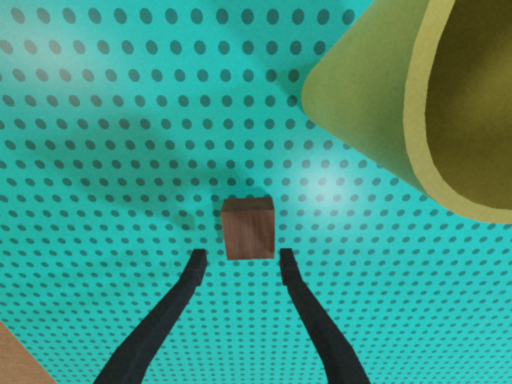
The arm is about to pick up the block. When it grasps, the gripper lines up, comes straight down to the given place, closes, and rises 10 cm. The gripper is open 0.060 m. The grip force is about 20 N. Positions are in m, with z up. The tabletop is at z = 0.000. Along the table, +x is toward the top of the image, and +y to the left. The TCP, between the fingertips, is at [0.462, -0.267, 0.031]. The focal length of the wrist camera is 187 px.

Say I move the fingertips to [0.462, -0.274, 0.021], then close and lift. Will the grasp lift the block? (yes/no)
yes
